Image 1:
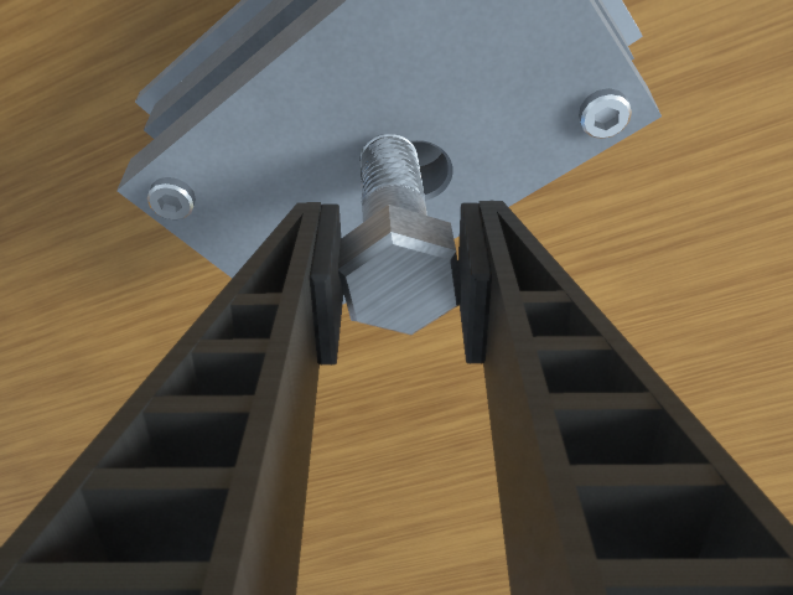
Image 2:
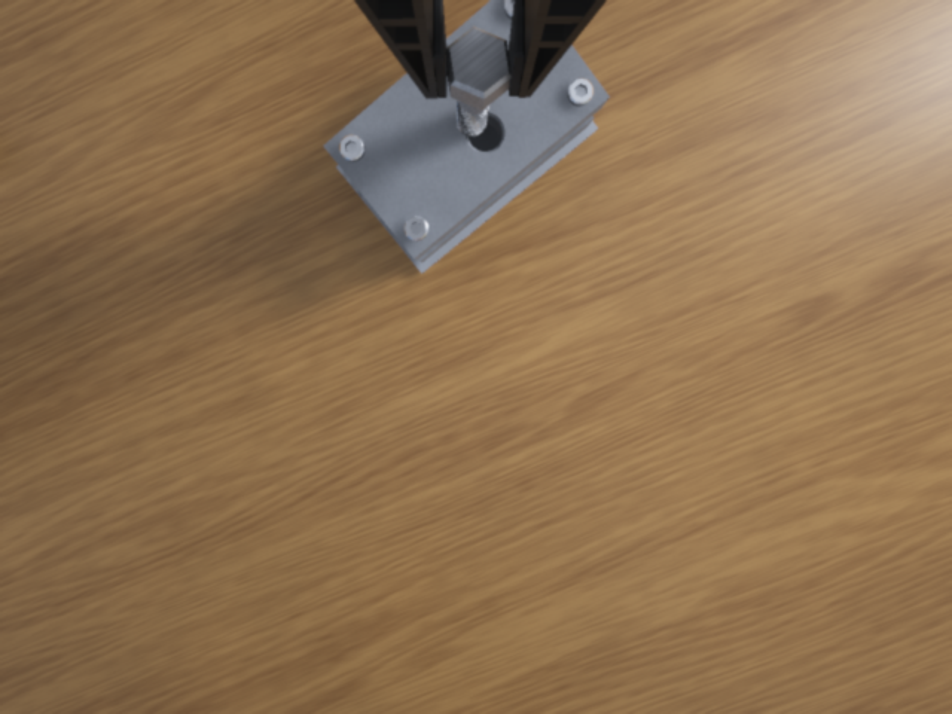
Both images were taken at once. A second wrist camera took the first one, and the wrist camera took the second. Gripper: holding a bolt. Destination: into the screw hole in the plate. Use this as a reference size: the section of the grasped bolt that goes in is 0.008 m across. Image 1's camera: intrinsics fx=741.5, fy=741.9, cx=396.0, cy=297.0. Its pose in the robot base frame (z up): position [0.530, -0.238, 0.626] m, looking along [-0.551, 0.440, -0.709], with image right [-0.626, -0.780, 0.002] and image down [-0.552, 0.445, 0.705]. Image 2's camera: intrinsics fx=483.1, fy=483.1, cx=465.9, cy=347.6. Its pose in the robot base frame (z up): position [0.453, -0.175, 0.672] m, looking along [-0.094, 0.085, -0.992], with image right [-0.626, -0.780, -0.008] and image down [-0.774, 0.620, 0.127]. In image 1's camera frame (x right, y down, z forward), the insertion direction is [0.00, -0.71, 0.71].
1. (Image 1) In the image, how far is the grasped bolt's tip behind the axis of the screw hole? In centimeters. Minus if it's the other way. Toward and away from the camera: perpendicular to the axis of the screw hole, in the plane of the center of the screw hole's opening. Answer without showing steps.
-0.27

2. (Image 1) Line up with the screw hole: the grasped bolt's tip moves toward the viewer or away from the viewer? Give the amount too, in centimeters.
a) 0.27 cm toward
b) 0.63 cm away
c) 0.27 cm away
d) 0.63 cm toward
c

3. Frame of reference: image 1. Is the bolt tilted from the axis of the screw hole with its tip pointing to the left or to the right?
Left

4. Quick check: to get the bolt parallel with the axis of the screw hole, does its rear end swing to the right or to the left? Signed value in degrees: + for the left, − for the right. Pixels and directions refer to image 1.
3.3

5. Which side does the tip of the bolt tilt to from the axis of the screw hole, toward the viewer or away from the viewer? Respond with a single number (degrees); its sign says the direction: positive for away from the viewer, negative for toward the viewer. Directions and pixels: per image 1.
4.9

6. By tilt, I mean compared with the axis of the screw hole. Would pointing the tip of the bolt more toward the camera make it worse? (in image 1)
No

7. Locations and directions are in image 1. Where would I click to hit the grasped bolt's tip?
(388, 158)

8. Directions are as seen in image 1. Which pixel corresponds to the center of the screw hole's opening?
(415, 172)

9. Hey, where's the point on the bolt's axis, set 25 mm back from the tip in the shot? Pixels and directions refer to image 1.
(400, 272)

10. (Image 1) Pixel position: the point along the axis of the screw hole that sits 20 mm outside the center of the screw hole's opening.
(419, 270)

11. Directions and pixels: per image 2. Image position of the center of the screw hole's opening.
(485, 132)

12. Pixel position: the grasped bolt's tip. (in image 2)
(471, 121)

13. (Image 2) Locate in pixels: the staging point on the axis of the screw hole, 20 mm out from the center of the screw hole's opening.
(488, 103)

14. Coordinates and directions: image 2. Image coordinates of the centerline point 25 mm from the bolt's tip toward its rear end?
(478, 69)

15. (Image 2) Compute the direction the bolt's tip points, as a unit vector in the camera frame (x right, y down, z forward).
[-0.05, -0.04, 1.00]

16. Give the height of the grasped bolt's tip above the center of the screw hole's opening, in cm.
0.05 cm

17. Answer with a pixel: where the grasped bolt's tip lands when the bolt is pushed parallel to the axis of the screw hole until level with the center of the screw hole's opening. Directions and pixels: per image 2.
(471, 122)

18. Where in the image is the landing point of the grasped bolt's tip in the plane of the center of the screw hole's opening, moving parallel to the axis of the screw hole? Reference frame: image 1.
(388, 156)

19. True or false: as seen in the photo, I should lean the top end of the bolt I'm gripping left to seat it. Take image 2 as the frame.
True

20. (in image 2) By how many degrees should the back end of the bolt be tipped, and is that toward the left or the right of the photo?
3.0°, toward the left.
